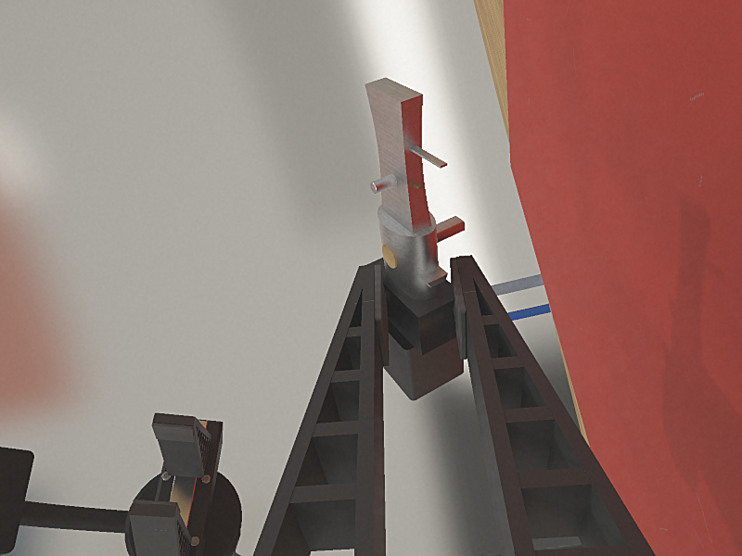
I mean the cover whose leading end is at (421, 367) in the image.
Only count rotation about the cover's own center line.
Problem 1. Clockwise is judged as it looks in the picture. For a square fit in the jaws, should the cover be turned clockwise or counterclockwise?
Clockwise
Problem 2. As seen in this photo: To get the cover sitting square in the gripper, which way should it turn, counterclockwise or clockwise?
Clockwise
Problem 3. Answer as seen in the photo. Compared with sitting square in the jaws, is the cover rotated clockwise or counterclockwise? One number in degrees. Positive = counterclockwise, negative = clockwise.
+30
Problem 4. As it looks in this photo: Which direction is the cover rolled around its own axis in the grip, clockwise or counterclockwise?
Counterclockwise
